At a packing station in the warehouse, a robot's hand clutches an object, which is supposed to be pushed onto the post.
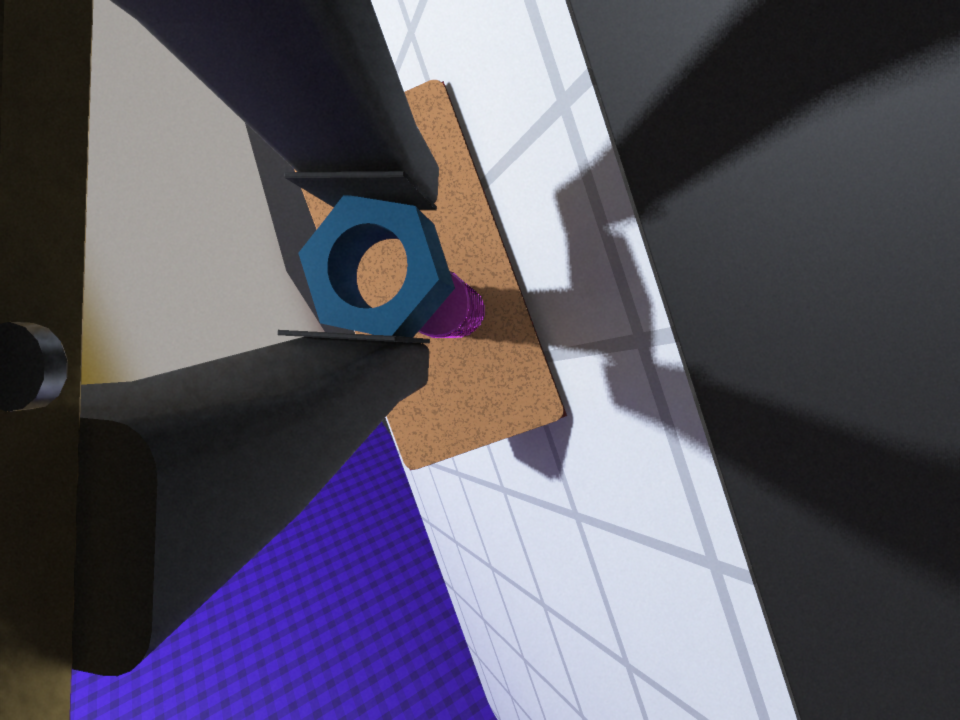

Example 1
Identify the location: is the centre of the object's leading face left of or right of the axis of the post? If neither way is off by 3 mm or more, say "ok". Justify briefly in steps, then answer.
Leading end at (391, 276), post at (435, 302)
Gap along the axis ≈ 2.3 mm
Pushed straight on, it lands at (394, 277)
Its miss has a component of 40.6 px left
Scale that way ≈ 4.35 px/mm
Offset = 40.6 / 4.35 = 9.3 mm
Answer: left
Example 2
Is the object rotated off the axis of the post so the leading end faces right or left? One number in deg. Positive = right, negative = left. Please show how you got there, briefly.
Leading end at (391, 276)
10 mm back along its center line: (374, 268)
If it were straight, that would be at (377, 270)
The difference has a component of 3.9 px left
At about 4.83 px/mm, that's 3.9 / 4.83 = 0.8 mm
Its tail end leans asin(0.8 / 10) = 5° that way, so its leading end points right
Answer: 5
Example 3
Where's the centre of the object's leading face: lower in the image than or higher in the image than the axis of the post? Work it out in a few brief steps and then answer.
Leading end at (391, 276), post at (435, 302)
Gap along the axis ≈ 2.3 mm
Pushed straight on, it lands at (394, 277)
Its miss has a component of 25.4 px up in the image
Scale that way ≈ 4.46 px/mm
Offset = 25.4 / 4.46 = 5.7 mm
Answer: higher
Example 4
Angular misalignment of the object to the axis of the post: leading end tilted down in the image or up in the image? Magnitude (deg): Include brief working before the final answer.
Leading end at (391, 276)
10 mm back along its center line: (374, 268)
If it were straight, that would be at (377, 270)
The difference has a component of 1.4 px up in the image
At about 5.0 px/mm, that's 1.4 / 5.0 = 0.3 mm
Its tail end leans asin(0.3 / 10) = 2° that way, so its leading end points down in the image
Answer: down, 2 deg
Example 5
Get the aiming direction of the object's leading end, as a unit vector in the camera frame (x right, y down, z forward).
[0.18, -0.02, 0.98]
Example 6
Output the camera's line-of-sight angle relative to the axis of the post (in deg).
12 deg
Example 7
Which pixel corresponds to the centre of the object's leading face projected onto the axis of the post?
(433, 301)
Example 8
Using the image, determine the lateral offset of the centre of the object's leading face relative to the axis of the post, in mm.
10.9 mm
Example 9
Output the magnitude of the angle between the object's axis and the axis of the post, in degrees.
5 deg
